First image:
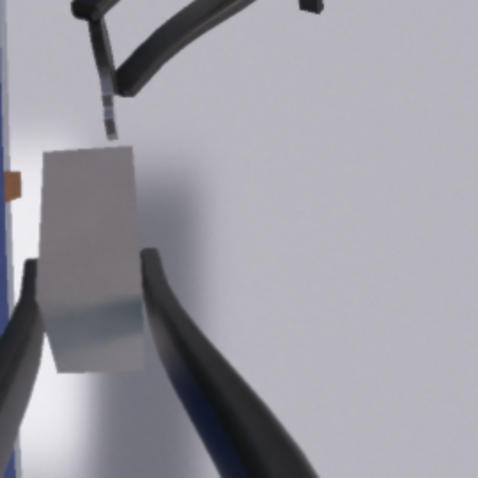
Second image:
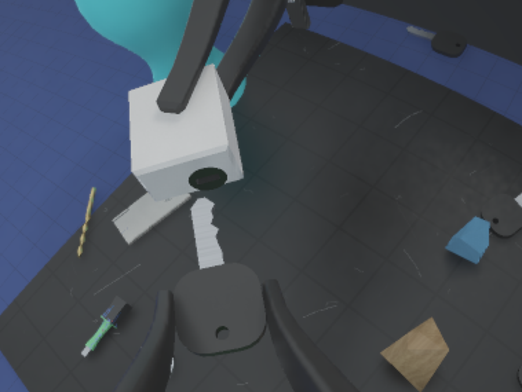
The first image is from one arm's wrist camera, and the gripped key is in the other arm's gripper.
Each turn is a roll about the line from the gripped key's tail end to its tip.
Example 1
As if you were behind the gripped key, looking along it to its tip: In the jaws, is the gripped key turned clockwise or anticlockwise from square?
Anticlockwise

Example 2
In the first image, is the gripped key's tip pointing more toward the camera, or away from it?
Toward
